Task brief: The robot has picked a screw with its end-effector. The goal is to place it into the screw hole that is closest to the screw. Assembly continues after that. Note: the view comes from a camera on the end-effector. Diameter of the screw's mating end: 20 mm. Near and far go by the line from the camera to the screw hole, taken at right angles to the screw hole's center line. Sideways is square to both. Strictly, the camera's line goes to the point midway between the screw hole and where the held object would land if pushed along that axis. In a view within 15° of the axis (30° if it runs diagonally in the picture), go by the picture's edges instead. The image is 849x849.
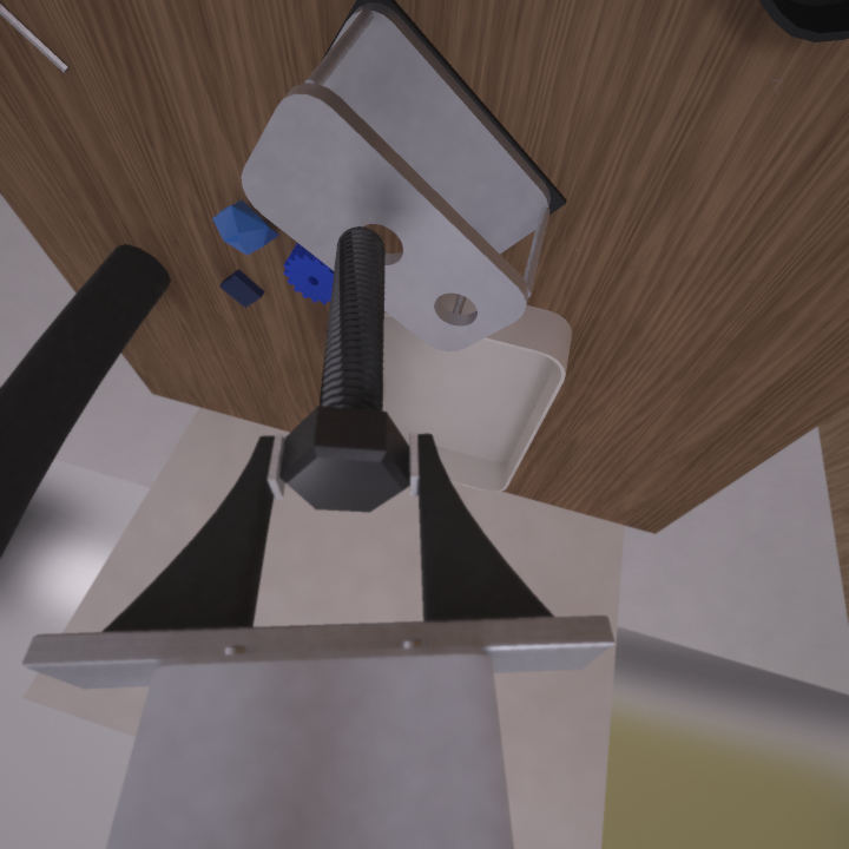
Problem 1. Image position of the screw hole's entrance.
x=379, y=245
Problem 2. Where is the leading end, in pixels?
x=361, y=247
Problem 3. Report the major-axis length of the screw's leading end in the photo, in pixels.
44 px
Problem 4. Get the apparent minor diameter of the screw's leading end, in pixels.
39 px
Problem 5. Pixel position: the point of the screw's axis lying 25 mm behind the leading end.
x=359, y=284
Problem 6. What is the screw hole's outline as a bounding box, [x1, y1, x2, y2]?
[356, 223, 403, 265]
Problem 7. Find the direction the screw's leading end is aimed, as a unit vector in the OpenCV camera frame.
[-0.04, -0.79, 0.61]
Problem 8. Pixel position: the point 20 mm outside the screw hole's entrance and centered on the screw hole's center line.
x=364, y=276
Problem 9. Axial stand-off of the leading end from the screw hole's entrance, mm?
10.3 mm
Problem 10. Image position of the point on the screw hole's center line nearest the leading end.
x=372, y=261
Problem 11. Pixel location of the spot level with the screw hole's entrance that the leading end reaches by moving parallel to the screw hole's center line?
x=369, y=231
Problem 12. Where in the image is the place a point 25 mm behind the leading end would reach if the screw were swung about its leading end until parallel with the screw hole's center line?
x=340, y=289
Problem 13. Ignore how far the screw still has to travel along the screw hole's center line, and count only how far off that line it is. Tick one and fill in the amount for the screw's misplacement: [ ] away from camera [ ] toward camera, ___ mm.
Toward camera, 3.7 mm
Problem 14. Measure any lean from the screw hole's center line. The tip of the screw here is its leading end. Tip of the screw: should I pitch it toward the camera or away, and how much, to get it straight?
Toward, 14°
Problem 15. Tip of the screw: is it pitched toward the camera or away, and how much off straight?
Away, 14°
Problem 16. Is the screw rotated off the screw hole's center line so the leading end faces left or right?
left
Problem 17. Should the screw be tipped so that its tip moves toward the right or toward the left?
Its tip should move toward the right.
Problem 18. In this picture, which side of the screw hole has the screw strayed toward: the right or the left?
It has strayed toward the left.
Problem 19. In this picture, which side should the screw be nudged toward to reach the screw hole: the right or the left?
It should be nudged toward the right.
